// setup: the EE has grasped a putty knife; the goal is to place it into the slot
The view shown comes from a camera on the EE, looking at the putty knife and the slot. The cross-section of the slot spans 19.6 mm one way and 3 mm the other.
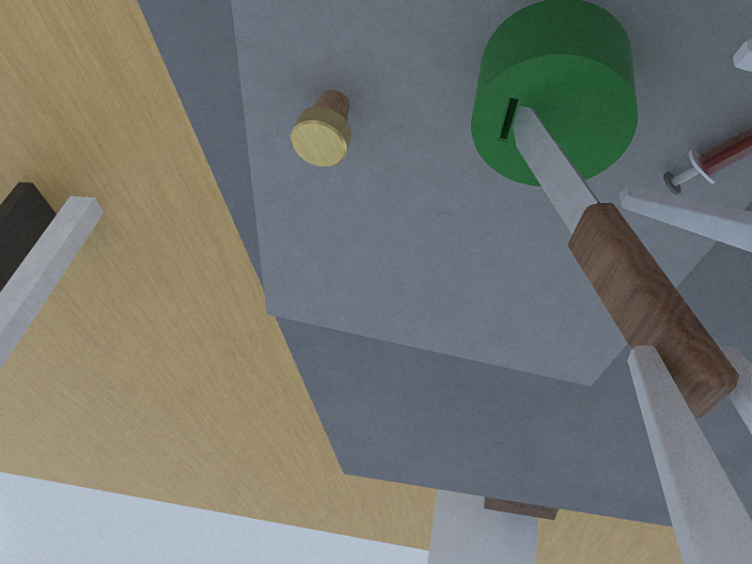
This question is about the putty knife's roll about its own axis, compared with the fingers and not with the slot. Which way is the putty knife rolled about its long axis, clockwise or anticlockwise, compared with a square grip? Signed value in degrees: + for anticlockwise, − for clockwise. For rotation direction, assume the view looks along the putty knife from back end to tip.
-7
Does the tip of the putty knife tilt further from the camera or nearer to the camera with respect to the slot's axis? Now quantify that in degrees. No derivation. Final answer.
1° further
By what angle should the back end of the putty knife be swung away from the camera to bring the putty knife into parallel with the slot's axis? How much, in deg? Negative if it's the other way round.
1
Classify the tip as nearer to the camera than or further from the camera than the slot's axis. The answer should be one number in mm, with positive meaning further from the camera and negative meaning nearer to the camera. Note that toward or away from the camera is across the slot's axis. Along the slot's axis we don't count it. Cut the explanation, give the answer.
-3
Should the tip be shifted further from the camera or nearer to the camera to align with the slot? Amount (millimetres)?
3 mm further
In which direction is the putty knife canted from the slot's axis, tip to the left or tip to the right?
left
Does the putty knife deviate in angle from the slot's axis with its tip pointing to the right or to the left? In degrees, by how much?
25° left
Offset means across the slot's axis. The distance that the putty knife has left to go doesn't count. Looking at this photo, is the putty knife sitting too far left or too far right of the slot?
It's sitting too far right.
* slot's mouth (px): (508, 120)
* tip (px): (516, 116)
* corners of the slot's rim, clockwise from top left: (510, 99), (518, 100), (506, 140), (499, 139)
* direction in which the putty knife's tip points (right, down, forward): [-0.23, -0.74, 0.63]
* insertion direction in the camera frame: [0.20, -0.79, 0.59]
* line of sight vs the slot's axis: 37°
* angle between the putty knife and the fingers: 18°
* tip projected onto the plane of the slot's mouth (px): (516, 115)
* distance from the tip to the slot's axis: 4 mm
